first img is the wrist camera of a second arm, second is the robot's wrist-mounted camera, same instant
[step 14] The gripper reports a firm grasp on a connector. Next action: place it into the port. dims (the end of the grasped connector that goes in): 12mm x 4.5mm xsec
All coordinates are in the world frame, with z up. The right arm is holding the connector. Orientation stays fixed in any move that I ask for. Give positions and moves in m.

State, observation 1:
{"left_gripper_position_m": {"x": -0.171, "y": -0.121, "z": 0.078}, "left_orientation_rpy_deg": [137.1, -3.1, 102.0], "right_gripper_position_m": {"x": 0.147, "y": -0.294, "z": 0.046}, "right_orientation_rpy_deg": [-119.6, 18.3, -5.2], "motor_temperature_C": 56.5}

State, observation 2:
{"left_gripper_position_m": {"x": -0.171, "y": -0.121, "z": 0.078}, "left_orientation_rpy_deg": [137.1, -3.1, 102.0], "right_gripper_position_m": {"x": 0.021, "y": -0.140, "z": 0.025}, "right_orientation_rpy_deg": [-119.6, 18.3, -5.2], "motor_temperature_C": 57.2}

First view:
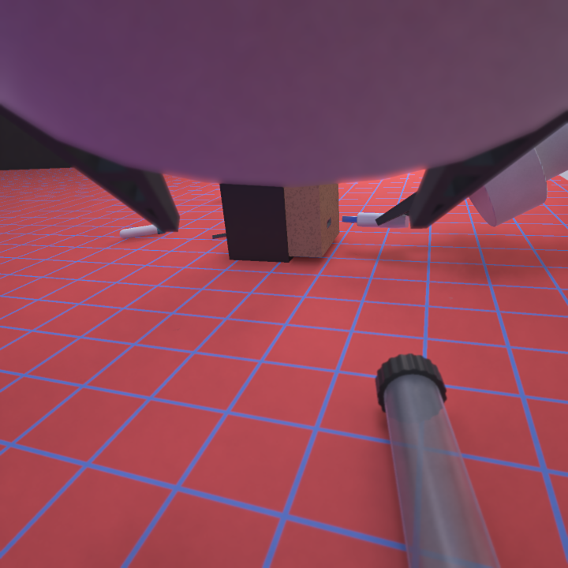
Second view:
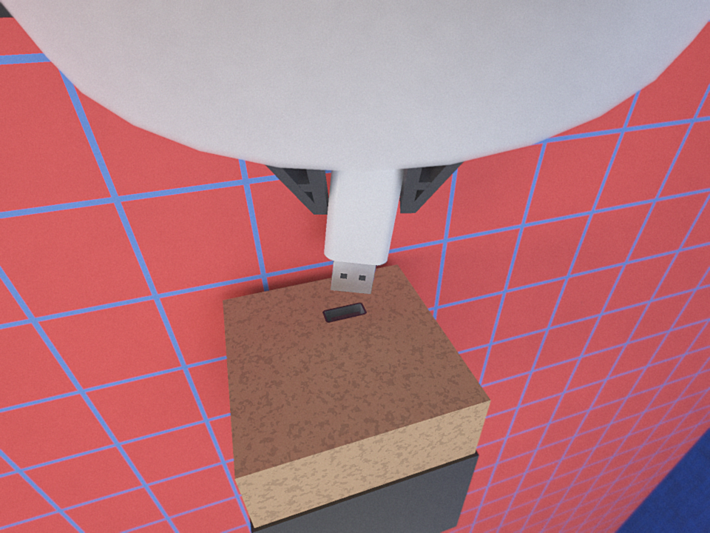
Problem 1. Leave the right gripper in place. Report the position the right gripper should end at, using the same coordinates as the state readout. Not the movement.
{"x": 0.021, "y": -0.140, "z": 0.025}
